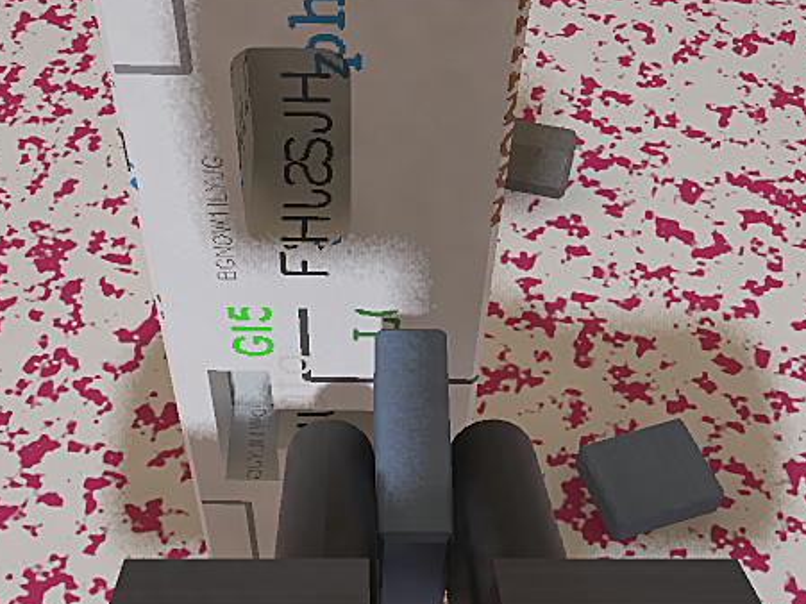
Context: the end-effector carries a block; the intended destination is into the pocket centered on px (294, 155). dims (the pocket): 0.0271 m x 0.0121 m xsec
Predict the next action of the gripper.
Tilt the block's tail end 5° toward the camera, pivoting on its leading end. Shift the block 14 mm left and 26 mm toward the camera. Then slide it straight in.
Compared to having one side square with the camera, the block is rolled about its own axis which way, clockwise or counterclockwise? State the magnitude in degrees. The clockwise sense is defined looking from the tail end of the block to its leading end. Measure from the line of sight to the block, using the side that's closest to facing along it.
Clockwise, 3°
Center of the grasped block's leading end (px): [407, 380]
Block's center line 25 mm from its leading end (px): [411, 567]
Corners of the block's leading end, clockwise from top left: [381, 328], [439, 328], [429, 425], [378, 425]
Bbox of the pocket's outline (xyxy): [227, 46, 351, 246]
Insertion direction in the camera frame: [0.02, -0.85, 0.52]
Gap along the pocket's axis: 10 mm
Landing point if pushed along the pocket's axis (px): [407, 318]
